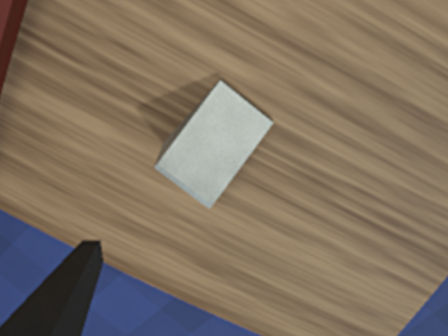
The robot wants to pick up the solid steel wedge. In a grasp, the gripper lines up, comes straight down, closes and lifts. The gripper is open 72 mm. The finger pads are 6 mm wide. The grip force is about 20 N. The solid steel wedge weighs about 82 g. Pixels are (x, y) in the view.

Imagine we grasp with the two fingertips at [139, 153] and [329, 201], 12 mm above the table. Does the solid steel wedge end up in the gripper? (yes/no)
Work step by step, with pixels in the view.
Way in: clear.
The fingers overlap it by 8 mm from their tips.
Width at the pads: 26 mm
Once gripped, the pads press on it about 5° from head-on.
Weight: about 82 g
Center of mass: [208, 147], 9 mm horizontally from the middle of where it's gripped
The pads can hold that.
Answer: yes
